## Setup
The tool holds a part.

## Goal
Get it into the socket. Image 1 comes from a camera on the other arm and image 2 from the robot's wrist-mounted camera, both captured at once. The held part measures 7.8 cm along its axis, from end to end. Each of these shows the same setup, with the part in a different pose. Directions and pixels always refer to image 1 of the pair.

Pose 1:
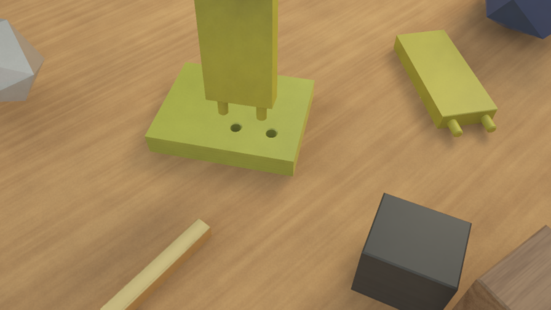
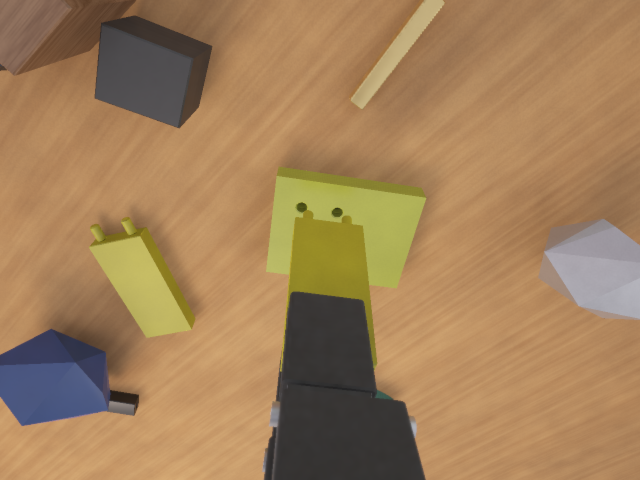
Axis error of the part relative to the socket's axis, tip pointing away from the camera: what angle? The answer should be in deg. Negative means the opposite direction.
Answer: -9
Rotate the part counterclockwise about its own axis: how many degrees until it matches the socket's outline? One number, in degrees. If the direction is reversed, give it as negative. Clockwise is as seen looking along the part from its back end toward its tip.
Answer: 0
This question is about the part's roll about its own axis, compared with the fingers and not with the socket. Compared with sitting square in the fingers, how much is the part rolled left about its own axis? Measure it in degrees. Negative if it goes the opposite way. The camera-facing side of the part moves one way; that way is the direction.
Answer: 0
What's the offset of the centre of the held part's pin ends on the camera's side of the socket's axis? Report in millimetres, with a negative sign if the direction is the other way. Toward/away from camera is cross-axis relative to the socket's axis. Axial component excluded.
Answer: 4.6
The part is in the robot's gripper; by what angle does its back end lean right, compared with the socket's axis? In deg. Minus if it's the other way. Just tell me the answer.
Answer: 2

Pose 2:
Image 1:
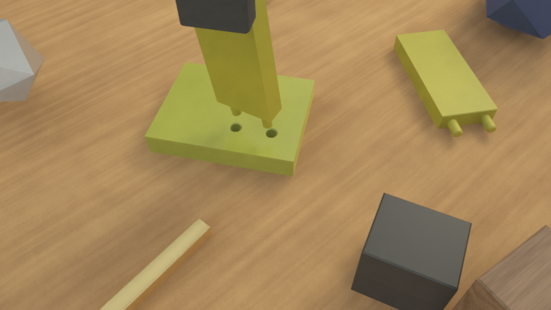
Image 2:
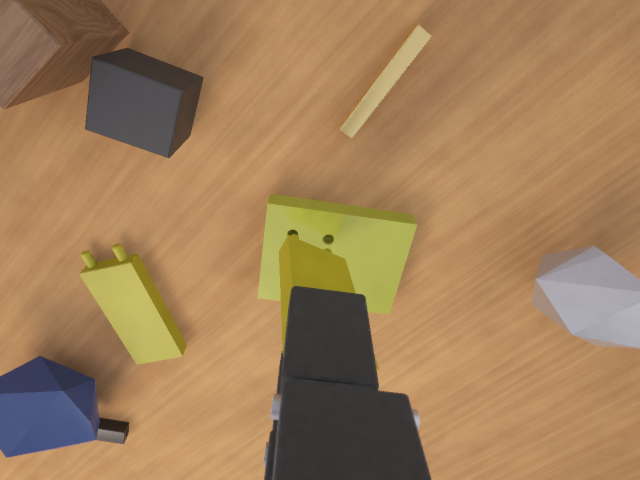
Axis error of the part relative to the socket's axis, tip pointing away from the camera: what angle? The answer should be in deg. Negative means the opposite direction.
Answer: 0
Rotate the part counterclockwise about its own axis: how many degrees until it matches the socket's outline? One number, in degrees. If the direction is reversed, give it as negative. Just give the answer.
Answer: 20
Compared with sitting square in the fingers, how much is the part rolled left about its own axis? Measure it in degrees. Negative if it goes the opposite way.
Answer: 20
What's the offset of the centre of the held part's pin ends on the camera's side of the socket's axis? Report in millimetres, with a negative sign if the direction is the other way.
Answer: 0.0
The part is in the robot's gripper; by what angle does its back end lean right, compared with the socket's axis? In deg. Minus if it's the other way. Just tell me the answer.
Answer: -6
